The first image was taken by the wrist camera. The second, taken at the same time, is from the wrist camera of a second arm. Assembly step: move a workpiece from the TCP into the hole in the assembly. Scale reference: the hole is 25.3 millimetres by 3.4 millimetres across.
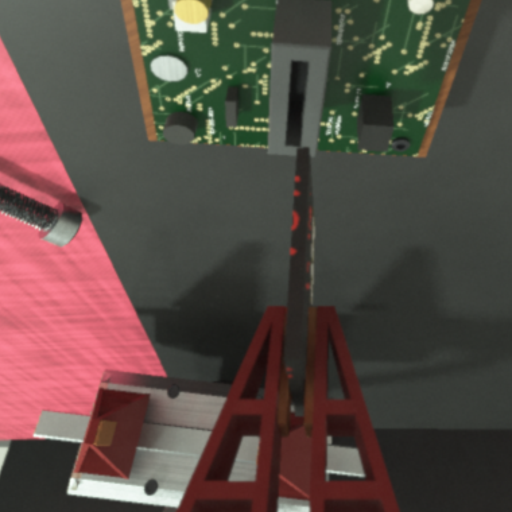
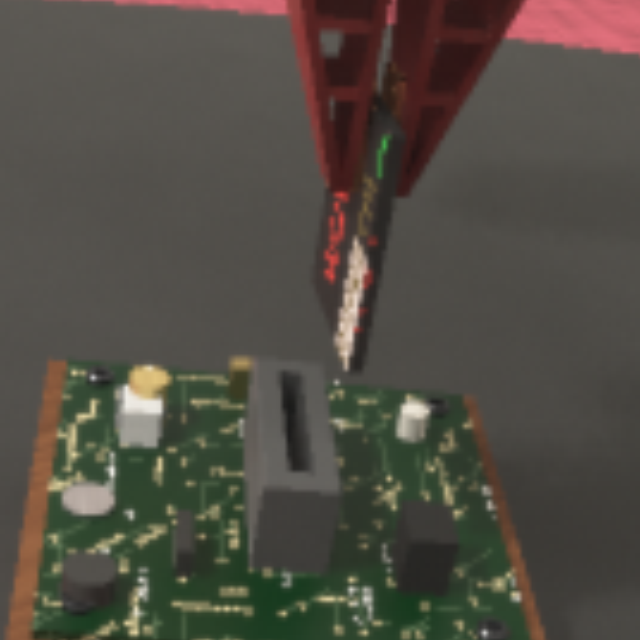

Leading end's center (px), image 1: (306, 188)
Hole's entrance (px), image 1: (296, 107)
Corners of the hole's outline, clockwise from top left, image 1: (290, 60), (309, 61), (300, 147), (284, 146)
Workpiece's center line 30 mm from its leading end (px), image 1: (298, 375)
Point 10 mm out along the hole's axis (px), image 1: (293, 148)
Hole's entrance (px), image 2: (295, 419)
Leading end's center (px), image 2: (335, 325)
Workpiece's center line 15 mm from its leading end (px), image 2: (353, 222)
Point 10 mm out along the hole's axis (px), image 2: (306, 357)
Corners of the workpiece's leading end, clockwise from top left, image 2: (311, 281), (325, 282), (362, 374), (346, 373)
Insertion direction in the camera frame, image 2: [-0.09, 0.85, 0.52]
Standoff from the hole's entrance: 17 mm
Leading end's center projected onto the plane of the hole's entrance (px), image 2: (316, 431)
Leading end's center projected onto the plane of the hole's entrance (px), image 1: (309, 116)
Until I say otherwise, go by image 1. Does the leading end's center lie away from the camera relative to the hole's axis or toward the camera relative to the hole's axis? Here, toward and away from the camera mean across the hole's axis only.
Away
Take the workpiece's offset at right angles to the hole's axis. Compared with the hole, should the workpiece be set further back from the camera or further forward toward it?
Further forward
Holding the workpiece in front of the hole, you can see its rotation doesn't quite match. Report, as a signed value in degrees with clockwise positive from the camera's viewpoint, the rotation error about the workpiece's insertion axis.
-6 degrees
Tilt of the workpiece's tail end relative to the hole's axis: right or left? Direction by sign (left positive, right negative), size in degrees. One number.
0
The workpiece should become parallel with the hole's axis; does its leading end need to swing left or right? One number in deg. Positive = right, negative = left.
0
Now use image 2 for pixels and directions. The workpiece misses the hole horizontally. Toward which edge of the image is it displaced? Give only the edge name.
right
